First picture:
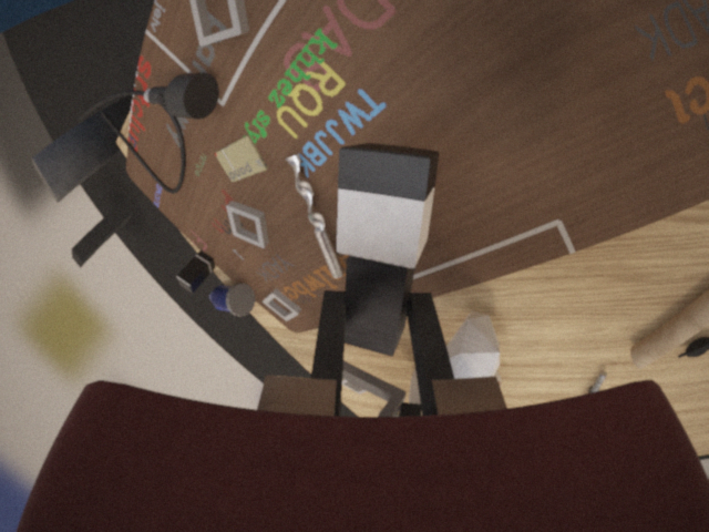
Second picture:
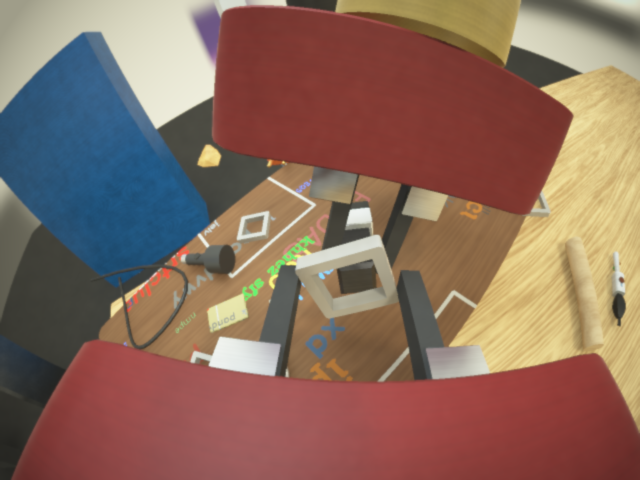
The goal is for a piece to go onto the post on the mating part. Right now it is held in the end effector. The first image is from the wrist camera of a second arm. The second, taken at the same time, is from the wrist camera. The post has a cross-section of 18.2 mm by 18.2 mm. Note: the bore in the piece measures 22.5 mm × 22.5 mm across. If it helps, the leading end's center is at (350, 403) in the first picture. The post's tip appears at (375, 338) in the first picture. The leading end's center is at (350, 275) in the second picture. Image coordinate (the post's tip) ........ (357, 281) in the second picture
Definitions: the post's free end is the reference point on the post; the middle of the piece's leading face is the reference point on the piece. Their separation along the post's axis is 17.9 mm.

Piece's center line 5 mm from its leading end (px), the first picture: (350, 409)
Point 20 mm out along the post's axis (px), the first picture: (370, 375)
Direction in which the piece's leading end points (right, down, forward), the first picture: [0.00, -0.82, -0.57]
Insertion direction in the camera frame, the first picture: [0.05, -0.89, -0.46]
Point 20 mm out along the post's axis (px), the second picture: (359, 311)
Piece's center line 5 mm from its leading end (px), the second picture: (350, 284)
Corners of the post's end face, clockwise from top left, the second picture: (340, 271), (371, 267), (373, 290), (344, 293)
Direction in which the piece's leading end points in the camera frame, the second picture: [0.03, -0.63, 0.77]
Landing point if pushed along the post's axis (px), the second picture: (349, 249)
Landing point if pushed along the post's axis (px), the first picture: (352, 370)
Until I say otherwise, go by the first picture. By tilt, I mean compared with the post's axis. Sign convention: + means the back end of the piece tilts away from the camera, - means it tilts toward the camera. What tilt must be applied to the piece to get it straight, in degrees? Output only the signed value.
-8
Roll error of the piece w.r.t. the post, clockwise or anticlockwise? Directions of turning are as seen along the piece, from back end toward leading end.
Anticlockwise
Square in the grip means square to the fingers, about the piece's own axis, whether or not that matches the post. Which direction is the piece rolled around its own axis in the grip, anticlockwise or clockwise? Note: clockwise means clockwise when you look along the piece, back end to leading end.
Anticlockwise
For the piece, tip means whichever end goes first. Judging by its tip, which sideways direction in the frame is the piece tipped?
Left
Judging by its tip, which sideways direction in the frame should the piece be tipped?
Right
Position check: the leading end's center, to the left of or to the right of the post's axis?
Left
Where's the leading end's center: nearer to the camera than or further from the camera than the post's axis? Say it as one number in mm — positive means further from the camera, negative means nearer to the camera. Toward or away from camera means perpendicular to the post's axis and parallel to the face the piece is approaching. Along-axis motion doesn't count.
-17.1
